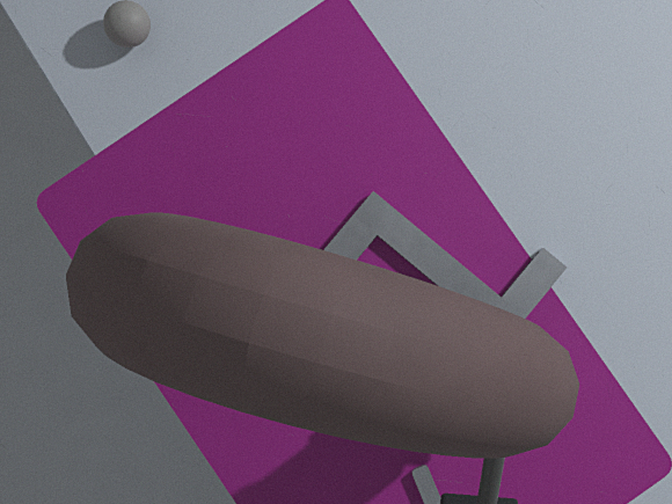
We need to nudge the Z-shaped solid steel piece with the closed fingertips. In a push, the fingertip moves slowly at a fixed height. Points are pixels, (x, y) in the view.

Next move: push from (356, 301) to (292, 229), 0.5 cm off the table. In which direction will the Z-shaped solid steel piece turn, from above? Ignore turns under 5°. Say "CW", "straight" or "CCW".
CW
